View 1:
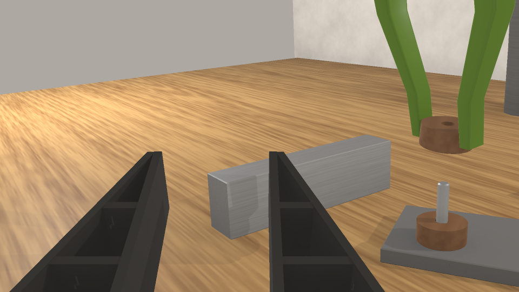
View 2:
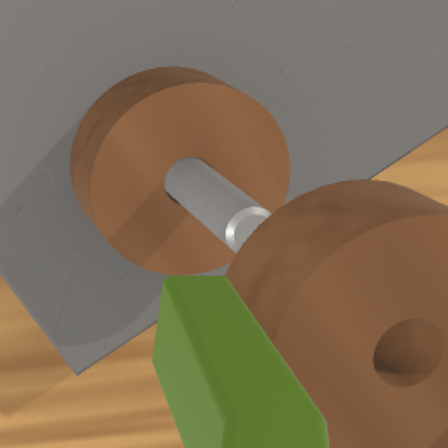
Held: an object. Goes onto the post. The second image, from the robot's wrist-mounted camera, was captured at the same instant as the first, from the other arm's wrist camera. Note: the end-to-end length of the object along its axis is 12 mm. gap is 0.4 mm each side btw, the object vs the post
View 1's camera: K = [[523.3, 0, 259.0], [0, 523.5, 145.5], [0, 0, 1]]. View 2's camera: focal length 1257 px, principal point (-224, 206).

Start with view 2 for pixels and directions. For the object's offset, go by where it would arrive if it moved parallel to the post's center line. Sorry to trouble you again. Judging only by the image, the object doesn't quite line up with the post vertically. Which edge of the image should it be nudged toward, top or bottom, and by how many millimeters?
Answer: Top, 0.6 mm
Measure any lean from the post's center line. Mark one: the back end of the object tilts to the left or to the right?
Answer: right
